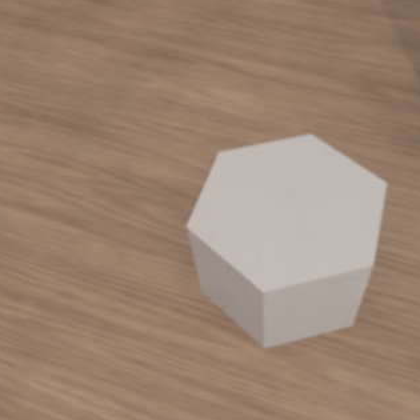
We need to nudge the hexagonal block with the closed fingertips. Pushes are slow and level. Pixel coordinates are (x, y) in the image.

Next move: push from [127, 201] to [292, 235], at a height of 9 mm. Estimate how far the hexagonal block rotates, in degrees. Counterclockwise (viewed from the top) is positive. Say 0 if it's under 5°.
-21
